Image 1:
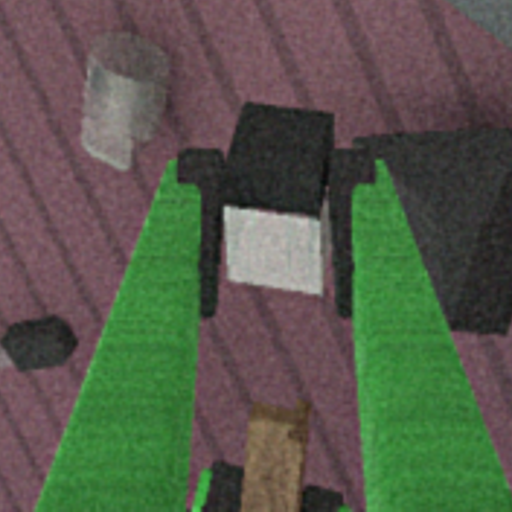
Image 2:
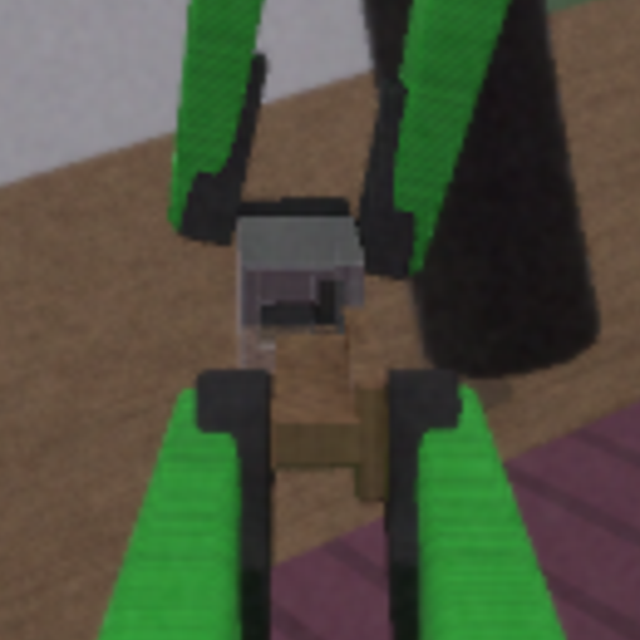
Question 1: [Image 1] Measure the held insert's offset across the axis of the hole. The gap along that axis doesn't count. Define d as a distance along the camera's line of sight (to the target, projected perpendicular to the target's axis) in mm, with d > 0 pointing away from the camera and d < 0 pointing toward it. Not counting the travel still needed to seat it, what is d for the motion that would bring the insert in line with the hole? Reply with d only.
8.3

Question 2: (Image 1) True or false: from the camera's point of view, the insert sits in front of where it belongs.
True

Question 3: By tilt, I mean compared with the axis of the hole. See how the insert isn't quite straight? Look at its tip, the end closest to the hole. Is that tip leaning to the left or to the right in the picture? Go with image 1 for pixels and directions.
Right

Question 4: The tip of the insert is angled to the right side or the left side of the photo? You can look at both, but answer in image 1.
It is angled to the right side.

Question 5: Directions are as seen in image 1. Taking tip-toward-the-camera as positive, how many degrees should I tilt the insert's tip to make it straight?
13 degrees

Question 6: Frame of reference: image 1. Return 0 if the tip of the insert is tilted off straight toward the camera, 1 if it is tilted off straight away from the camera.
1

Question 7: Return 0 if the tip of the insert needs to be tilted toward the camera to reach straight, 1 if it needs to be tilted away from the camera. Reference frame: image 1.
0

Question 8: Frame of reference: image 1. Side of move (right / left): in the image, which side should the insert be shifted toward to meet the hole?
Right

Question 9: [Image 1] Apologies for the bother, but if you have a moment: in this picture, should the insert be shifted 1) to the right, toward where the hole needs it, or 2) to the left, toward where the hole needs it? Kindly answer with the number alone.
1

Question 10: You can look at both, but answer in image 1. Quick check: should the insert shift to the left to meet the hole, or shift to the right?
It should shift to the right.
